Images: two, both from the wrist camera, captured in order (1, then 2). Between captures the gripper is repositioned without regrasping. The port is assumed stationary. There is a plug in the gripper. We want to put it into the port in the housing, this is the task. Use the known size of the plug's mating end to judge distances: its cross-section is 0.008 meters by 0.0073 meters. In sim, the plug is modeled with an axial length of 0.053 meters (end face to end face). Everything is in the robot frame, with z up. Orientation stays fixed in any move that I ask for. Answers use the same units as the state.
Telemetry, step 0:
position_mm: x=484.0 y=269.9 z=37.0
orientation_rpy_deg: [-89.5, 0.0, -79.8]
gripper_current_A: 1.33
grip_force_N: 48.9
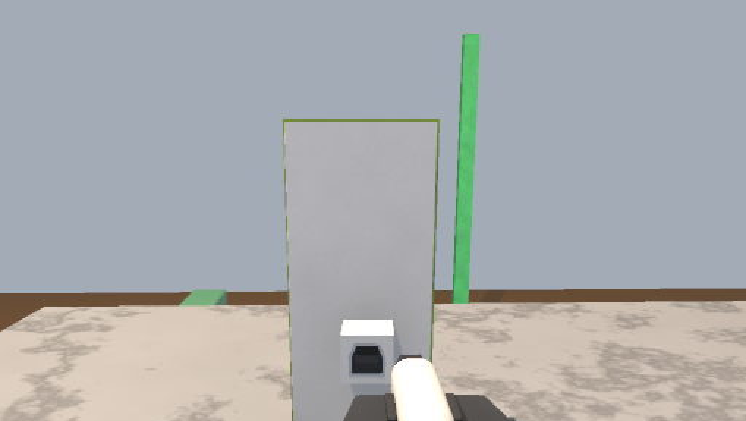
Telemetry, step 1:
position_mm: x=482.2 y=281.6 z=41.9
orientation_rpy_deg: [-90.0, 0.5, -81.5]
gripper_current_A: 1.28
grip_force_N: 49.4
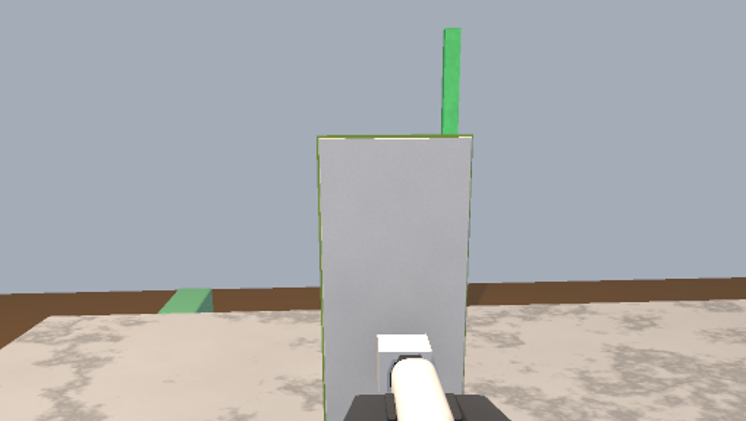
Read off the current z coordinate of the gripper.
41.9 mm

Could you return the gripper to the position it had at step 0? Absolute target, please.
x=484.0 y=269.9 z=37.0
